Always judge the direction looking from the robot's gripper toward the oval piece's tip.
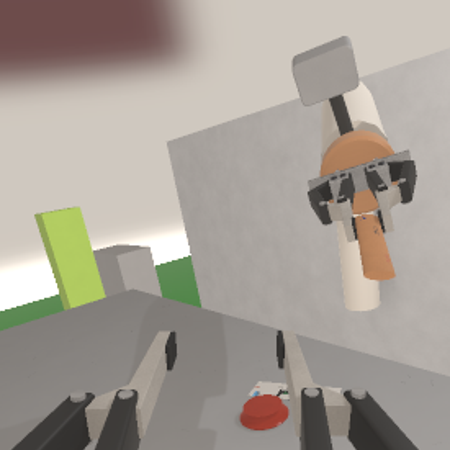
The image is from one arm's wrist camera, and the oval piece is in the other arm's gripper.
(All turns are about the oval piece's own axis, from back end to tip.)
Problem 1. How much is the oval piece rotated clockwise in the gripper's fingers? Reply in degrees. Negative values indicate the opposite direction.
-16
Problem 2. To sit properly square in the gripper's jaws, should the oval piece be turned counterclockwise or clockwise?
clockwise
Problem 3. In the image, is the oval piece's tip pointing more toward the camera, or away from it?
toward
